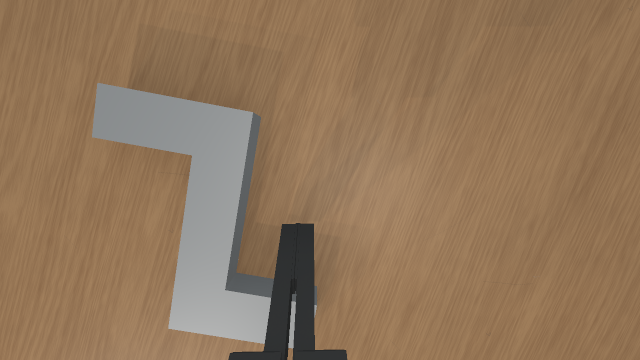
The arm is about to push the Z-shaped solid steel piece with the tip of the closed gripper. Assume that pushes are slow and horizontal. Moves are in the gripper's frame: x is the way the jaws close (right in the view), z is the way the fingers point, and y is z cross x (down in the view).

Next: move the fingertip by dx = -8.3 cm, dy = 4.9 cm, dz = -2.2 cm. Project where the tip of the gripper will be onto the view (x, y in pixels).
(160, 320)

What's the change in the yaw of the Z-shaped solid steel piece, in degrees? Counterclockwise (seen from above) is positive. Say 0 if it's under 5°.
-37
